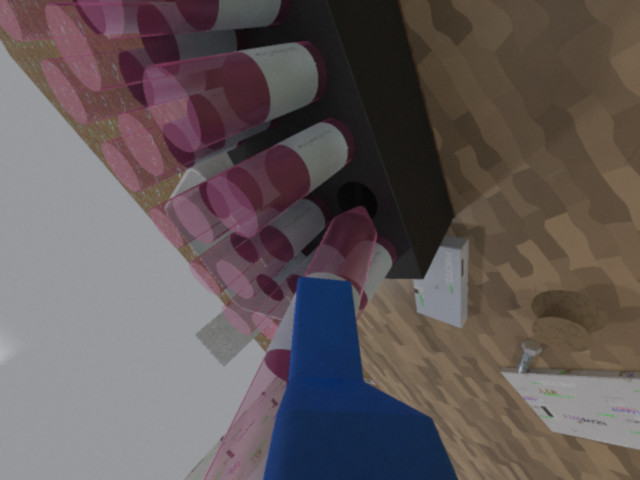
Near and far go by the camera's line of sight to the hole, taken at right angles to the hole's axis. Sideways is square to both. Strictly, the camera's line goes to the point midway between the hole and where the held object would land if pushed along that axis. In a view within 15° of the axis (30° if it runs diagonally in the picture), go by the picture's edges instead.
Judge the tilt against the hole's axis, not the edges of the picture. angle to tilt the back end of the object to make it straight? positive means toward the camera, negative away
-9°
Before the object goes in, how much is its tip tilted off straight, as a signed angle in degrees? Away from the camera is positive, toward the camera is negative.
+9°
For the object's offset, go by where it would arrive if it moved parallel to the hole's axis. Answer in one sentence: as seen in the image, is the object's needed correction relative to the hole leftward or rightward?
Its needed correction is leftward.
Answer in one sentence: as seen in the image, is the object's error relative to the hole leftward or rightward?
Its error is rightward.
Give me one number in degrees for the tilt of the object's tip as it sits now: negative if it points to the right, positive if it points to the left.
+12°
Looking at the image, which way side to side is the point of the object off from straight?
Left
